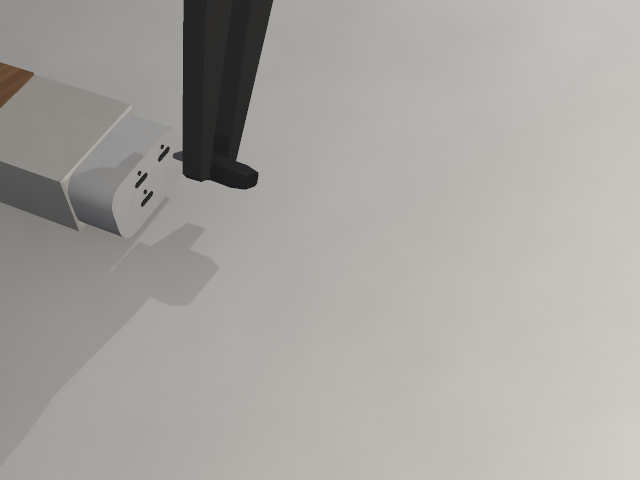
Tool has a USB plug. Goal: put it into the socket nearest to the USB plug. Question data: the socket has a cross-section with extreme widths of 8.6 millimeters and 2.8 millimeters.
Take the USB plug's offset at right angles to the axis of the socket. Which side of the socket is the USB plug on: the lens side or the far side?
the far side
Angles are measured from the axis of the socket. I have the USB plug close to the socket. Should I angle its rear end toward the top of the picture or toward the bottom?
Top
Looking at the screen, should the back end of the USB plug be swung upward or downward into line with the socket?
upward
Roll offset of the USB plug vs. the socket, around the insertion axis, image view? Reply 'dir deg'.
cw 32
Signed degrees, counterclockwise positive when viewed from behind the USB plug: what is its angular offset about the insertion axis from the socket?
-32
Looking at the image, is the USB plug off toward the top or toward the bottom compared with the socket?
It's off toward the top of the image.
